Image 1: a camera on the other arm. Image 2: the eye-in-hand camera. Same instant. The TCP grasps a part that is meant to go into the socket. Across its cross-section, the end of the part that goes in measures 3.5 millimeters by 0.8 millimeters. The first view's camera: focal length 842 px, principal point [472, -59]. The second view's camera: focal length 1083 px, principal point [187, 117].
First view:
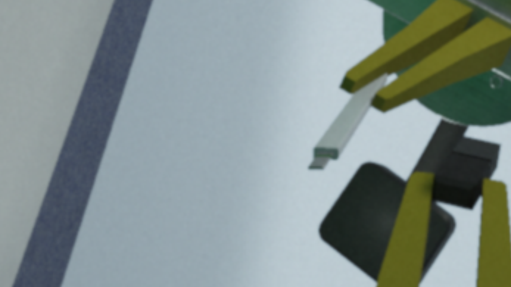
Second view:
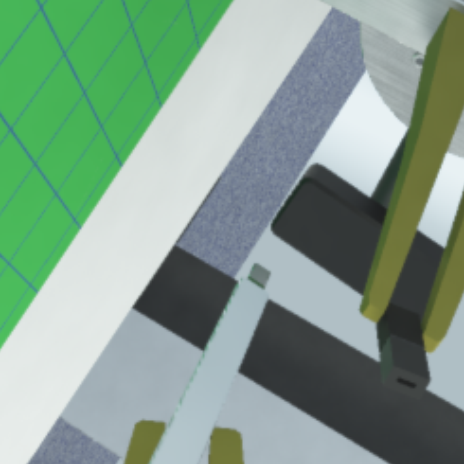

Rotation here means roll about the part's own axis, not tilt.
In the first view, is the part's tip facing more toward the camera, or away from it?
Toward
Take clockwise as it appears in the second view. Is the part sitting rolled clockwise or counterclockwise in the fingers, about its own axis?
Clockwise
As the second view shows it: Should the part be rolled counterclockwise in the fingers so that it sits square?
Yes
